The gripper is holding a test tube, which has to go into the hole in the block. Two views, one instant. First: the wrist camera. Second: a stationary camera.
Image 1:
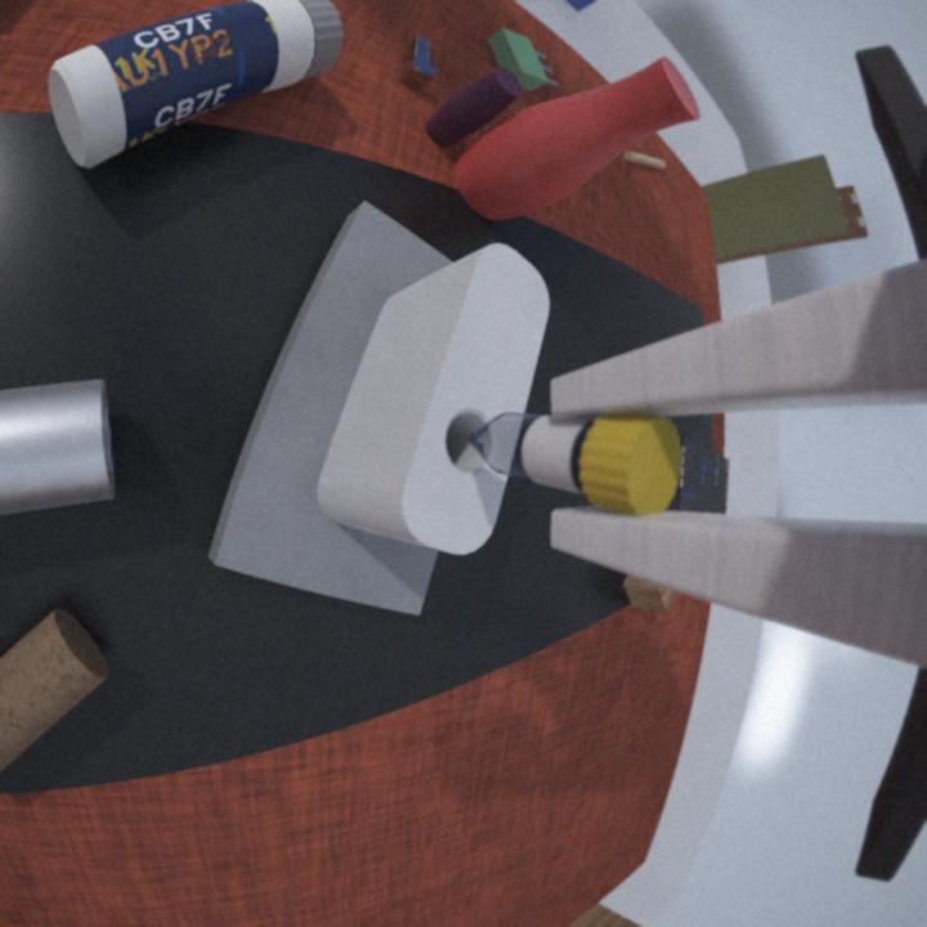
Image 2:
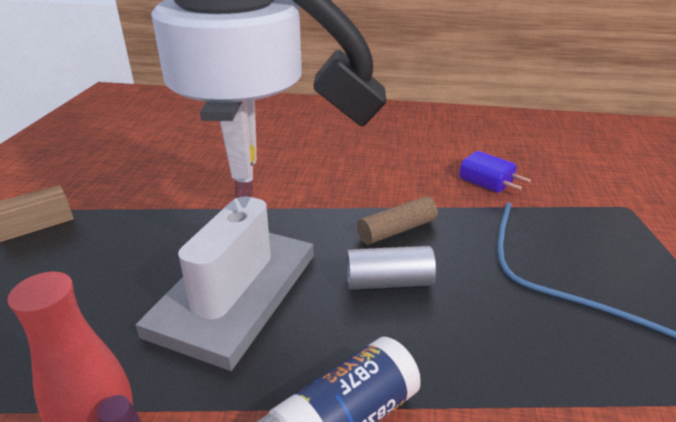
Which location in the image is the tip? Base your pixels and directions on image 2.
[243, 207]

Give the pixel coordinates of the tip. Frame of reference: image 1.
[474, 438]

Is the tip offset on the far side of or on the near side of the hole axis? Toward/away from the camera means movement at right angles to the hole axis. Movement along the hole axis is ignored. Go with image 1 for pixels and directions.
near side

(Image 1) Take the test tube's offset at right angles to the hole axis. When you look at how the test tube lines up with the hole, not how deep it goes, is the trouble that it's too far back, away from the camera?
No

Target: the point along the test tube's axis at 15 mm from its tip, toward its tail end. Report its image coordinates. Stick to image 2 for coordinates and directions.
[243, 187]

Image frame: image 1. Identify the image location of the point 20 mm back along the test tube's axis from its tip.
[541, 448]

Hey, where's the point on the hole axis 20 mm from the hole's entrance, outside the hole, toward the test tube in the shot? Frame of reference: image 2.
[233, 192]

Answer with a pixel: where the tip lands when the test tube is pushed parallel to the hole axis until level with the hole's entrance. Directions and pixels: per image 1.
[451, 439]

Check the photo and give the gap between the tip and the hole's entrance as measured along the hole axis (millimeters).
8.0

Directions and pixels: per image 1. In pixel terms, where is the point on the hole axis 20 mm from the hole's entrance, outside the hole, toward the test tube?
[536, 438]

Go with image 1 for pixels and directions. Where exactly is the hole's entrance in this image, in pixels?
[472, 442]

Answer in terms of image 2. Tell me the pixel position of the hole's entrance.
[236, 216]

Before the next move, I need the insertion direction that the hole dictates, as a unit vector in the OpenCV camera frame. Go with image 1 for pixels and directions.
[-0.63, 0.00, 0.77]

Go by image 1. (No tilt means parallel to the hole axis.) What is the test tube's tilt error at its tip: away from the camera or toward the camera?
The tip is off by 4.7° away from the camera.

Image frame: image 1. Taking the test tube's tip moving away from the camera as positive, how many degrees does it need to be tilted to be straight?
-4.7°

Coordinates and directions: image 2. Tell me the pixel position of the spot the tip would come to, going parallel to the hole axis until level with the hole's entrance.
[244, 216]

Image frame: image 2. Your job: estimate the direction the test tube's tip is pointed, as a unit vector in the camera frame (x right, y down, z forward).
[-0.08, 0.90, 0.44]
